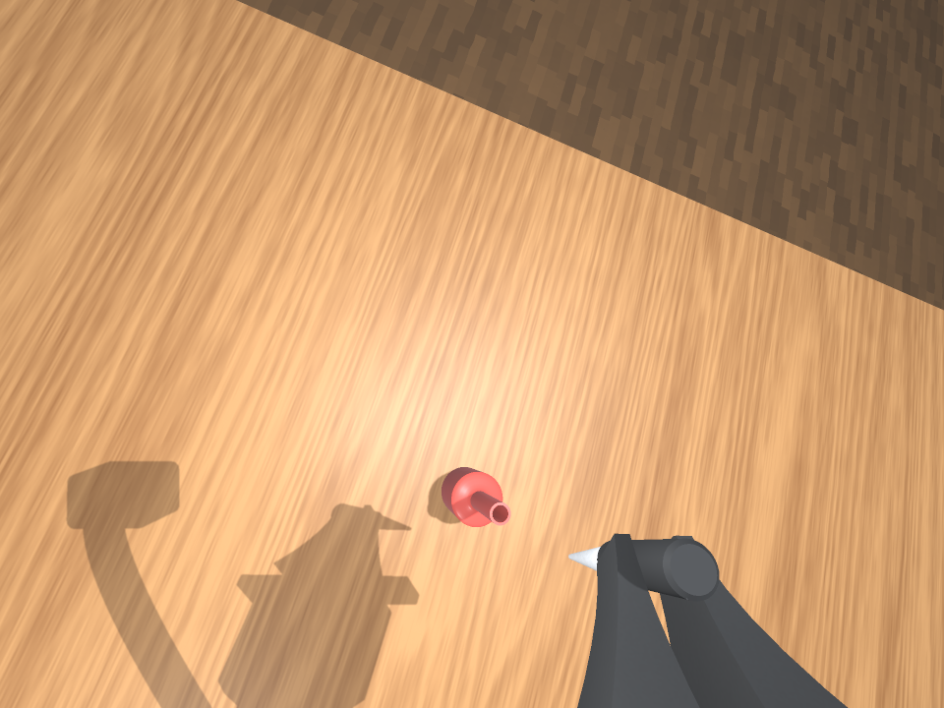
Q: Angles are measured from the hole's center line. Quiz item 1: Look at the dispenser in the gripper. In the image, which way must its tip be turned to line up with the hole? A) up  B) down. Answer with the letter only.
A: A
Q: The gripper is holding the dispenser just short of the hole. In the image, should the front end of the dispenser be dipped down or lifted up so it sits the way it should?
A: up
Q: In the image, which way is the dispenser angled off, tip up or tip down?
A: Tip down
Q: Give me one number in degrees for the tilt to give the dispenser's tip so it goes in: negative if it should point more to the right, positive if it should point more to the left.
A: +10°
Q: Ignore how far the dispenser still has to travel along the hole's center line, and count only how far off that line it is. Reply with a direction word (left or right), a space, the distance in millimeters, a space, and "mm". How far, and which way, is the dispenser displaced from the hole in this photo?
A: right 3.0 mm
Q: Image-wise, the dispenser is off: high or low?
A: Low
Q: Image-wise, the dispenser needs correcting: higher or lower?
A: Higher
